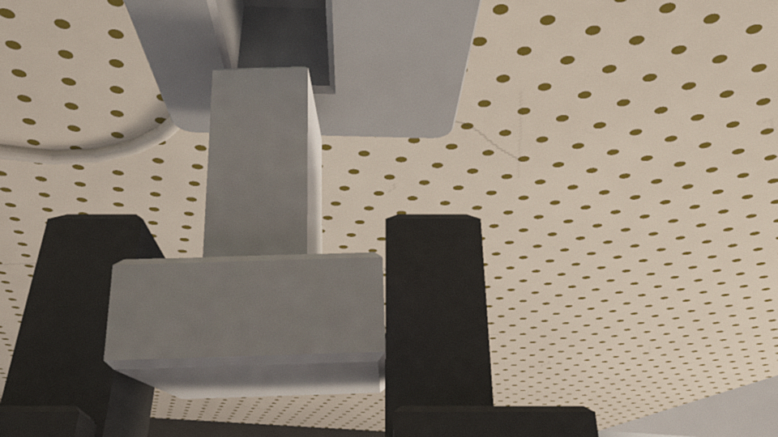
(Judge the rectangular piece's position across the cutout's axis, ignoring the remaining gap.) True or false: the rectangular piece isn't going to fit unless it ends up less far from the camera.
True

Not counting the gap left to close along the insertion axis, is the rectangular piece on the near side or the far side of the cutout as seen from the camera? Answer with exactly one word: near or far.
far

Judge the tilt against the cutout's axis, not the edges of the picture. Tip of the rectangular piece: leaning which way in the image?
Left

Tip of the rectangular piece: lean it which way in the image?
Right

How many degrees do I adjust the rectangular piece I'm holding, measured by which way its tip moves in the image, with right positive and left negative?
3°

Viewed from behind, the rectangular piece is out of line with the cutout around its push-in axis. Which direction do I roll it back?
Clockwise

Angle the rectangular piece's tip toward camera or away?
away

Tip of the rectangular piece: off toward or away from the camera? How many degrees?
Toward, 5°
